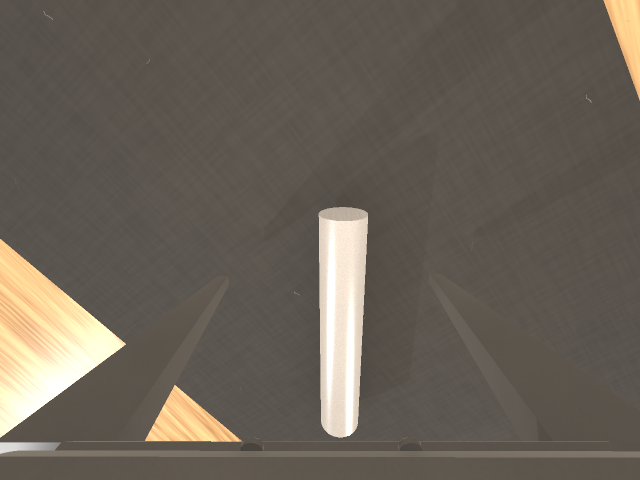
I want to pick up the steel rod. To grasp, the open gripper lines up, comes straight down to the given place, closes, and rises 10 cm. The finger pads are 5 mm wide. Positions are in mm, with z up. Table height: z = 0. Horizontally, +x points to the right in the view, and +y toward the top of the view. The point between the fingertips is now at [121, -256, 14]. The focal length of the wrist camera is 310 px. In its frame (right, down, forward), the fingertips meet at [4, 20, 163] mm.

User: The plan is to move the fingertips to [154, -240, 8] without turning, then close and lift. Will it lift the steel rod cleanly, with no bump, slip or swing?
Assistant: No
